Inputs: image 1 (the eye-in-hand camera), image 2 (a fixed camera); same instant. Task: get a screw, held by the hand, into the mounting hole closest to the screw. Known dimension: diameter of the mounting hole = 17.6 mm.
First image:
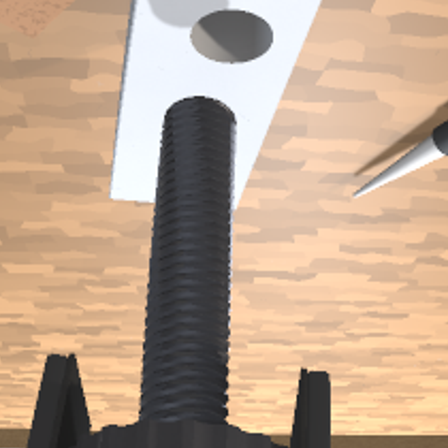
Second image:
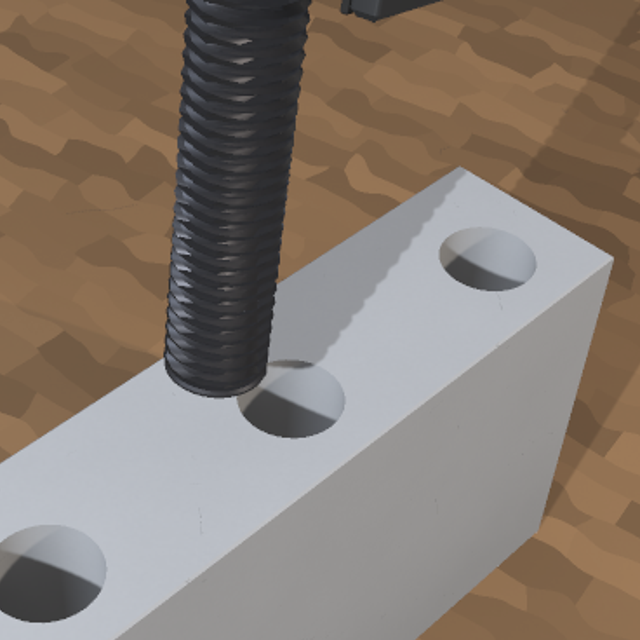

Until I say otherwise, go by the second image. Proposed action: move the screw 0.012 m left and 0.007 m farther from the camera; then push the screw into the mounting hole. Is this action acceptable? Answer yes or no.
No. That move goes the wrong way. Swing the screw's rear end 3° left and 6° closer to the camera, pivoting on its tip. Move the screw 0.012 m right and 0.007 m farther from the camera. Then guide it straight in.
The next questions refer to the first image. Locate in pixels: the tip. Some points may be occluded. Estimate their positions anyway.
(199, 119)
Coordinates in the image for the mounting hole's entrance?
(231, 37)
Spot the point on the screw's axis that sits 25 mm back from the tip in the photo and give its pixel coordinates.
(193, 212)
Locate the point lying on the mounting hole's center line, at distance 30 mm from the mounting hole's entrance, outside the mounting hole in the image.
(228, 154)
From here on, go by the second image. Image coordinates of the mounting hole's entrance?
(291, 397)
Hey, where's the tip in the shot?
(214, 367)
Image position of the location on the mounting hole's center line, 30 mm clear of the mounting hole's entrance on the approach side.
(300, 256)
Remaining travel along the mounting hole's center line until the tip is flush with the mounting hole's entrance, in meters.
0.013 m
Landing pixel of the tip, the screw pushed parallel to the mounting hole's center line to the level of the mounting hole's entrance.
(214, 425)
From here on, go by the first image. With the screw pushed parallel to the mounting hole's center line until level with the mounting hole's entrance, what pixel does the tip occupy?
(202, 73)
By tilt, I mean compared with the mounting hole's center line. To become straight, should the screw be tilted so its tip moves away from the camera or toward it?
It should be tilted so its tip moves toward the camera.
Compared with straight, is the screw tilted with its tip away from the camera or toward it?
It's tilted with its tip away from the camera.
